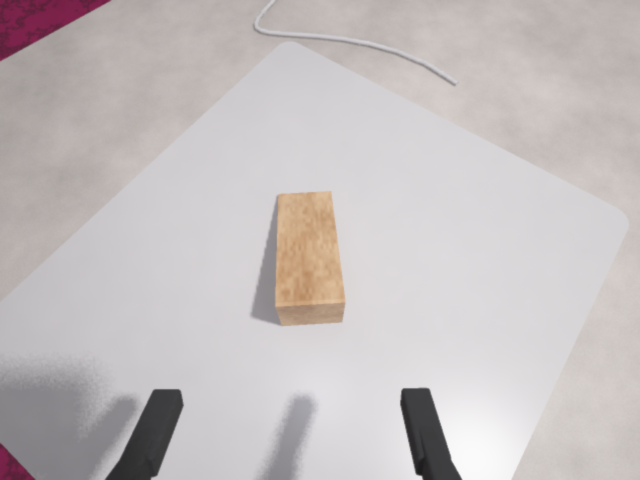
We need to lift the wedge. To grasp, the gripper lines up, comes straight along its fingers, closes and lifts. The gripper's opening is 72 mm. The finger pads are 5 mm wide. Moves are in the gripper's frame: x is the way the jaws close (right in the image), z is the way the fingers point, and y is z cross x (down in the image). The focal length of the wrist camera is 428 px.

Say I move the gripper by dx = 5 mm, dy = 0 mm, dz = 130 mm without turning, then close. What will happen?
It's held firmly, and lifts cleanly.

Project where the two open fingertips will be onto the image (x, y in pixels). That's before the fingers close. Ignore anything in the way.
(253, 237) and (371, 236)
